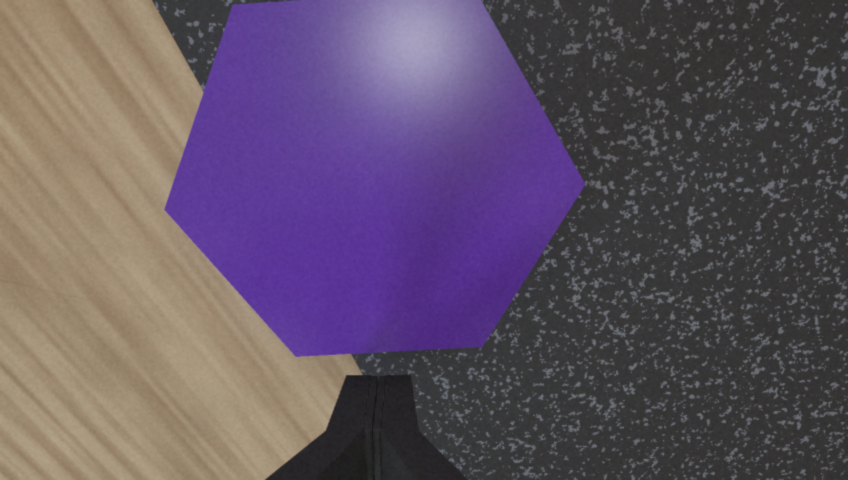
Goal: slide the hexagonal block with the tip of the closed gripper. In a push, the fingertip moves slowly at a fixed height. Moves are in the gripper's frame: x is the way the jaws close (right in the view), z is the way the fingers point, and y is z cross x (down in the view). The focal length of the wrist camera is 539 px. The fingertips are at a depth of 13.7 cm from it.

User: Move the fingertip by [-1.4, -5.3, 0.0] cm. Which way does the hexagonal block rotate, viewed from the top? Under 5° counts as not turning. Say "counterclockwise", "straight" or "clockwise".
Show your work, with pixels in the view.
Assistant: The push goes from [379, 403] to [309, 207].
In the view, it goes mostly up.
The center of mass is at [376, 184].
The push's line passes left of the center of mass.
Pushing up, left of the center of mass, turns it clockwise.
Answer: clockwise

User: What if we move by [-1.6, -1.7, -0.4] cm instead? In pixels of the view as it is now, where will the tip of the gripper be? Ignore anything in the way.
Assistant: [307, 357]

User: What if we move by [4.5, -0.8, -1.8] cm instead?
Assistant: [577, 425]
